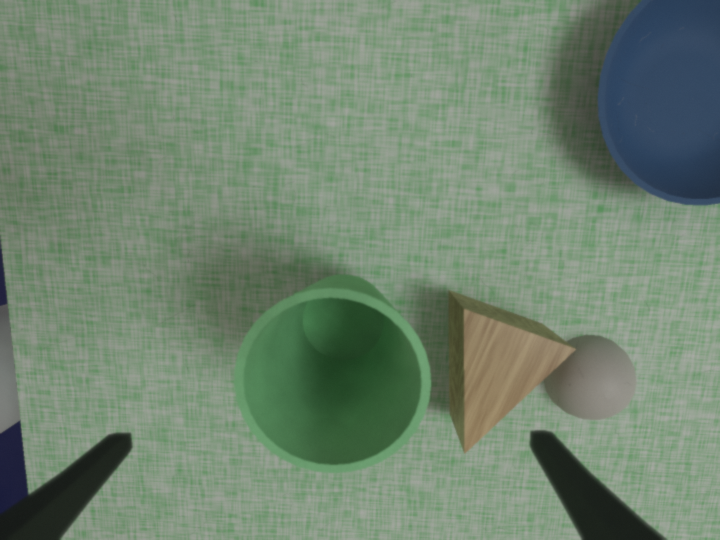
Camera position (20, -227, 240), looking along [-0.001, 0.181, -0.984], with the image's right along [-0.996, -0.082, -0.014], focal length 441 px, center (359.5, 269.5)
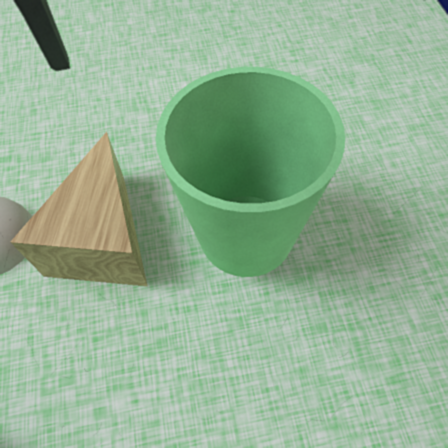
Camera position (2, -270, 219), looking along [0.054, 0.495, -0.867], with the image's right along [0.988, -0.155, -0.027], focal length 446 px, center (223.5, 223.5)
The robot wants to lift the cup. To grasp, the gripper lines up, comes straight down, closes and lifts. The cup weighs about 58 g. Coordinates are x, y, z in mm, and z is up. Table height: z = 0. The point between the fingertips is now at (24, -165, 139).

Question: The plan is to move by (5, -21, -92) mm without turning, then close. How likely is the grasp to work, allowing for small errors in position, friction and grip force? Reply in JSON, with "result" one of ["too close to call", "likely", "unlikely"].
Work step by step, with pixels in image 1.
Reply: Open fingertips: (228, 282) and (451, 279)
Their height above the table: 48 mm
Way in: clear.
The fingers overlap it by 37 mm from their tips.
They meet a corner or a slope.
That's too steep for friction to hold.
Answer: {"result": "unlikely"}

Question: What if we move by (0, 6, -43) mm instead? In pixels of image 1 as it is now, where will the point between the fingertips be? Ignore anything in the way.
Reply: (338, 385)

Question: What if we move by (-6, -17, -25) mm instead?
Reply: (359, 343)
